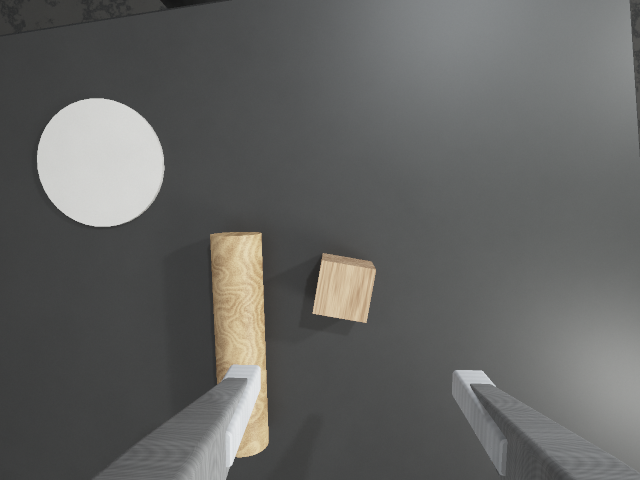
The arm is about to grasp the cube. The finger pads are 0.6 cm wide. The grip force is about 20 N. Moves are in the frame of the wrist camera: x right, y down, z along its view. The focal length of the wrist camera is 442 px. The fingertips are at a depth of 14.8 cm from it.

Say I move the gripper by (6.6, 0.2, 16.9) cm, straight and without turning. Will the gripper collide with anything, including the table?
Yes.
